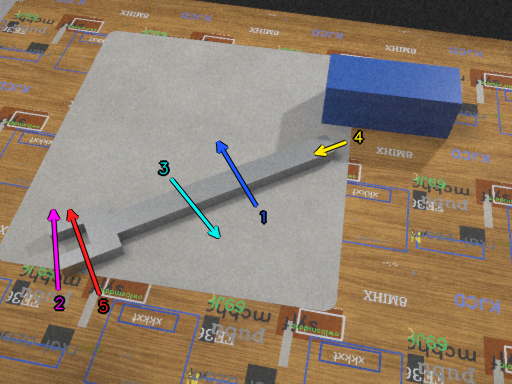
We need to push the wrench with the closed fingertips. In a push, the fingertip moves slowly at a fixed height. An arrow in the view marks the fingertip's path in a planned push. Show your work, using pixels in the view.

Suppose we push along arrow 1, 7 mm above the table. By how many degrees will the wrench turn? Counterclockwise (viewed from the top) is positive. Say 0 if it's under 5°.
Center of mass: (190, 199)
Path: (255, 205) to (218, 142)
Looking along the push, its line passes 53 mm right of the center of mass.
Pushing on the right turns it counterclockwise.
Answer: 30
